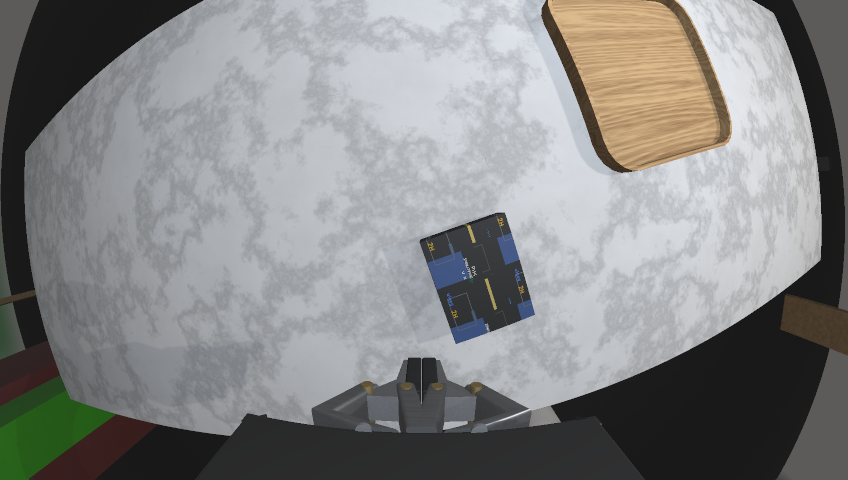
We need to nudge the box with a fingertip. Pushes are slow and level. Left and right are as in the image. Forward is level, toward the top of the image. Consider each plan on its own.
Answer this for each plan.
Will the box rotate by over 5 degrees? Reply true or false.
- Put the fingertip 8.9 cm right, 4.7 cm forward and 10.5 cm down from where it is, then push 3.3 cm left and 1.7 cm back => false
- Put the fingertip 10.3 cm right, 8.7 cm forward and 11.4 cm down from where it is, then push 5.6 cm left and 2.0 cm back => true
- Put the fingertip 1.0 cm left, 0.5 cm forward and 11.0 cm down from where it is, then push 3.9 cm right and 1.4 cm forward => false
